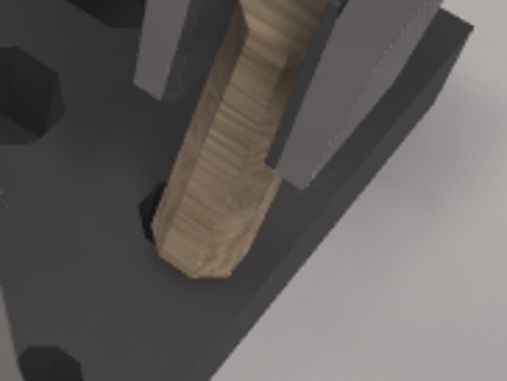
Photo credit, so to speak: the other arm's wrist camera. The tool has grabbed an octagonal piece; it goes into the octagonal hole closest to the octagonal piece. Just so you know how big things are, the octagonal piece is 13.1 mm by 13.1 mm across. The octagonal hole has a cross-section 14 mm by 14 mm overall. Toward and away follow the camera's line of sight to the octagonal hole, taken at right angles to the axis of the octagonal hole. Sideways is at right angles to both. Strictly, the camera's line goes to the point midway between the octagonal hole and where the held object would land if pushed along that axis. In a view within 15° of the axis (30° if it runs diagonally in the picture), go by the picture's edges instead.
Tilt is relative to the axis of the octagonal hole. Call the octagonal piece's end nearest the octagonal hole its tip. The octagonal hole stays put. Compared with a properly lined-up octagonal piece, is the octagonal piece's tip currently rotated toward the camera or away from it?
The tip is rotated 2° toward the camera.
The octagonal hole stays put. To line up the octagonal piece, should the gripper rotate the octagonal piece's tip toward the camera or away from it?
Rotate the tip 2° away from the camera.
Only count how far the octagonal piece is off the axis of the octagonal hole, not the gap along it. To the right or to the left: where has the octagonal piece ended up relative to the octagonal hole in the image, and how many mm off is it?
To the right, 2.5 mm
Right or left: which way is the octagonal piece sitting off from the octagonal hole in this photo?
right
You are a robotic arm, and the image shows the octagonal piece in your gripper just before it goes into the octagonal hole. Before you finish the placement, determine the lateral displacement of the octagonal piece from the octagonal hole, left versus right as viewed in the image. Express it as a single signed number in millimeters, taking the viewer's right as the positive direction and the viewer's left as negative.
+2.5 mm
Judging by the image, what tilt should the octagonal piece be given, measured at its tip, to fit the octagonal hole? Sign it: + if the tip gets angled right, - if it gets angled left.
2°
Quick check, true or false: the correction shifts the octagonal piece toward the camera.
False
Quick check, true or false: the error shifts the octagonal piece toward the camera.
True
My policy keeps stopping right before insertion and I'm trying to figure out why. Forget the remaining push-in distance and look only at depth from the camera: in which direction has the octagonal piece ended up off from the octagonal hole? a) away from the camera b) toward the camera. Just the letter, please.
b
